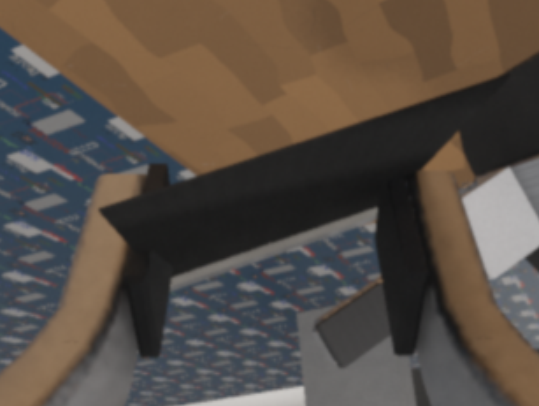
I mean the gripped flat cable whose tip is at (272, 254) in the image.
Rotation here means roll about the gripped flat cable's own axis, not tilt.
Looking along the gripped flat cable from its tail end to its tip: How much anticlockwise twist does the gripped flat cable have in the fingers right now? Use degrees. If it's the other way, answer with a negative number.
+19

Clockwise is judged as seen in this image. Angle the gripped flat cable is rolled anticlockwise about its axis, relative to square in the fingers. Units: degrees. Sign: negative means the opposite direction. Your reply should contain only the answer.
+19

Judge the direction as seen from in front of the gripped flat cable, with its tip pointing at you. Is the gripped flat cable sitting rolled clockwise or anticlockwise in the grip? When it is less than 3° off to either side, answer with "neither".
clockwise
